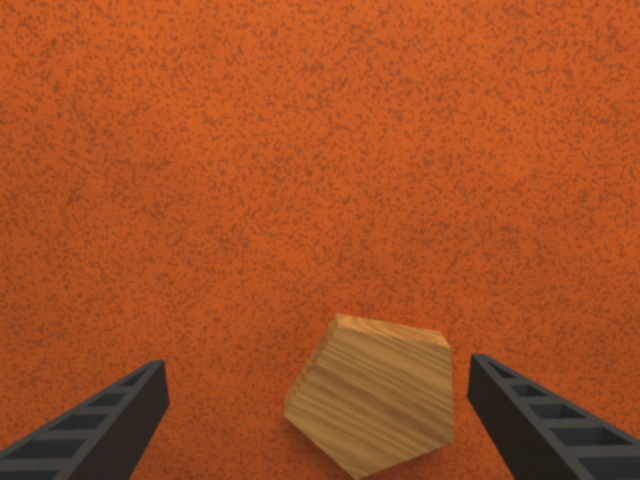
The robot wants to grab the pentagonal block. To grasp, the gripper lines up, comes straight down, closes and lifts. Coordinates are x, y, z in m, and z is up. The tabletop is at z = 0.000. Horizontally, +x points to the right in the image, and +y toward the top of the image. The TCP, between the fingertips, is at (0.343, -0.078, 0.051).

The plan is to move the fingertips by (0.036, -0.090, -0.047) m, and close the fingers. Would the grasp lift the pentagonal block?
No.
